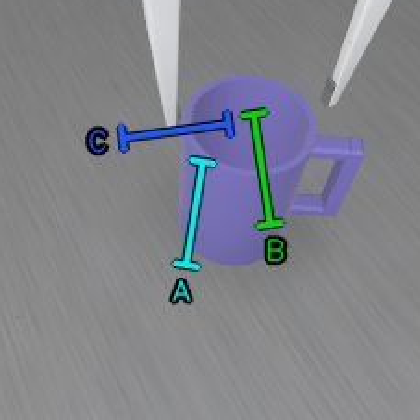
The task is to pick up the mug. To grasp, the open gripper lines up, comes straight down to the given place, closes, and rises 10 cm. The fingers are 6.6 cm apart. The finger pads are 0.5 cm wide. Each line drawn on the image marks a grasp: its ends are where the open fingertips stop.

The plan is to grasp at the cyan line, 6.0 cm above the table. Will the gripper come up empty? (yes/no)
no
